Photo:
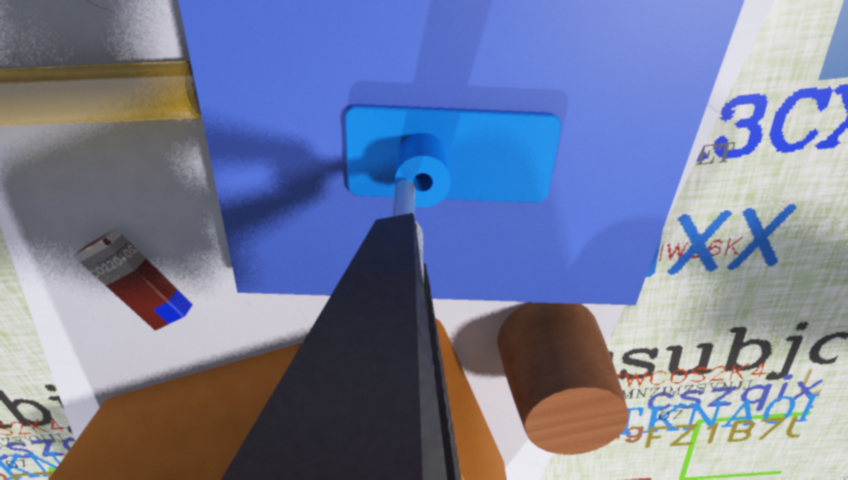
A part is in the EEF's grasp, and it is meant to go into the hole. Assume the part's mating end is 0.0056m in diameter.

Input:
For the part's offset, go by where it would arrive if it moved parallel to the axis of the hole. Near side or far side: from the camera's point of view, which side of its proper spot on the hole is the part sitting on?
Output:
Far side
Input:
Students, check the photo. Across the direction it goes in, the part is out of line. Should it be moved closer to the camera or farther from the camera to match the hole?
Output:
Closer
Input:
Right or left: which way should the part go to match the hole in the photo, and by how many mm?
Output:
Right, 5 mm
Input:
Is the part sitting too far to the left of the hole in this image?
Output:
Yes
